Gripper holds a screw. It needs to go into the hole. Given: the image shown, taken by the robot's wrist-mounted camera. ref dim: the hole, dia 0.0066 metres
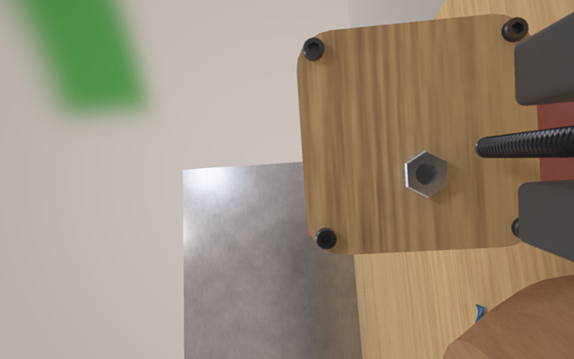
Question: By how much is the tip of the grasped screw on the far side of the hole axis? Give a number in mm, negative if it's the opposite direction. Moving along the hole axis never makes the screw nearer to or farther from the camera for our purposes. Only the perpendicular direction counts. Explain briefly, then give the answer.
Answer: Tip at (485, 147), hole at (427, 174)
Gap along the axis ≈ 2.8 mm
Pushed straight in, it lands at (479, 148)
Its miss has a component of 53.4 px away from the camera
Scale that way ≈ 3.63 px/mm
Offset = 53.4 / 3.63 = 14.7 mm
=> 14.7
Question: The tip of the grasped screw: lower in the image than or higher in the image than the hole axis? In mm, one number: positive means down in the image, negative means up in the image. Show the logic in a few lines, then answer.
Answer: Tip at (485, 147), hole at (427, 174)
Gap along the axis ≈ 2.8 mm
Pushed straight in, it lands at (479, 148)
Its miss has a component of 22.7 px up in the image
Scale that way ≈ 3.5 px/mm
Offset = 22.7 / 3.5 = 6.5 mm
=> -6.5
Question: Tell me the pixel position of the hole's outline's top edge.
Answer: (426, 162)
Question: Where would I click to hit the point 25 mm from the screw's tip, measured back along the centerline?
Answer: (562, 142)
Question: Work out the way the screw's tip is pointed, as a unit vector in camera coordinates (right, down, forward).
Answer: [0.09, -0.06, 0.99]
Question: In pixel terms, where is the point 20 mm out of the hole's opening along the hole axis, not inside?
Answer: (464, 175)
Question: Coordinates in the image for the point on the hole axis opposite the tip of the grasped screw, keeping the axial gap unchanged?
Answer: (431, 174)
